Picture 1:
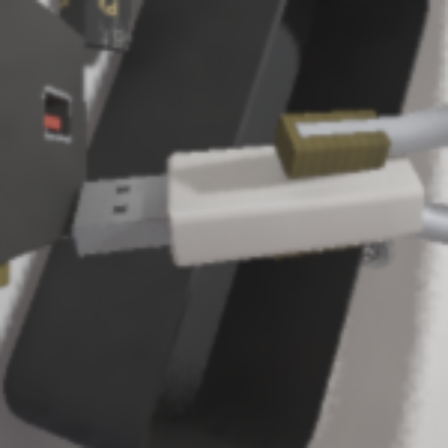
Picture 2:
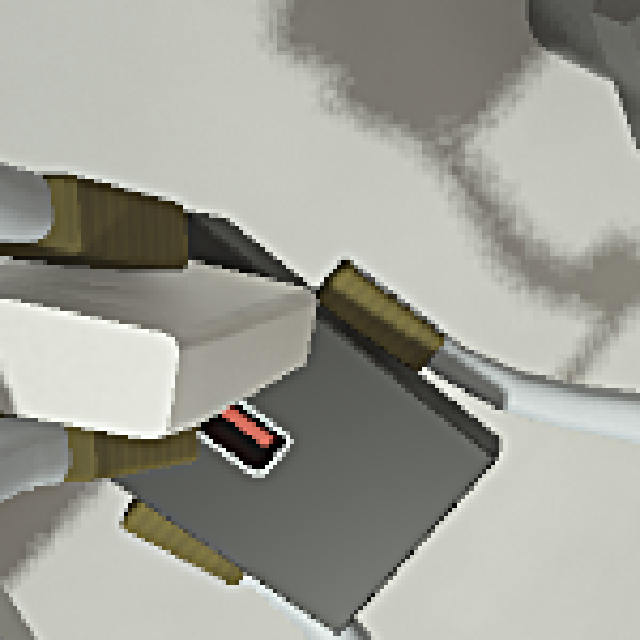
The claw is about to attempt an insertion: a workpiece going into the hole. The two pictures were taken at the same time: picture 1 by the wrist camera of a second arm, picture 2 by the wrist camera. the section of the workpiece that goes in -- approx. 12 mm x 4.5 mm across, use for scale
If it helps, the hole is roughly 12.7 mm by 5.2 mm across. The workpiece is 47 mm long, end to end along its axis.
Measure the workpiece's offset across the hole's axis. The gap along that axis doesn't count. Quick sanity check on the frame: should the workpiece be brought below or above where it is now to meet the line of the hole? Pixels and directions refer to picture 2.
Below
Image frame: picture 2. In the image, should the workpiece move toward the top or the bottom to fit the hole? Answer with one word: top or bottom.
bottom
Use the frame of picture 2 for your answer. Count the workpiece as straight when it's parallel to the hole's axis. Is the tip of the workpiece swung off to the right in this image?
Yes.
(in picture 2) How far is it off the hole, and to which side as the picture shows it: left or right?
4.5 mm to the right
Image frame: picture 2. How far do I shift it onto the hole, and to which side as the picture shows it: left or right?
4.5 mm to the left
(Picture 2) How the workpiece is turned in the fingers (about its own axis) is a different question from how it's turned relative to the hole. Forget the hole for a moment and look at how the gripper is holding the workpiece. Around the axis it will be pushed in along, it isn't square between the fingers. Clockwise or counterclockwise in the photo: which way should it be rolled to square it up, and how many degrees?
counterclockwise, 14 degrees
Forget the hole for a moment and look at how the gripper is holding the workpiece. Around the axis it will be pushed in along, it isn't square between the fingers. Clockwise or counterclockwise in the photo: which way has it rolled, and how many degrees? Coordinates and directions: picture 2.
clockwise, 14 degrees
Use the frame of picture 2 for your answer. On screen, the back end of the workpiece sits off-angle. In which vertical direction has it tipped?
Down
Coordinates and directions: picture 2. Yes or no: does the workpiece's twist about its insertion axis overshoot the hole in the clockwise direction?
No
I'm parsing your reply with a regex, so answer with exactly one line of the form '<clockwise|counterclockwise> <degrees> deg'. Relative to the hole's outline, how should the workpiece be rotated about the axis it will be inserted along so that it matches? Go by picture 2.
clockwise 29 deg
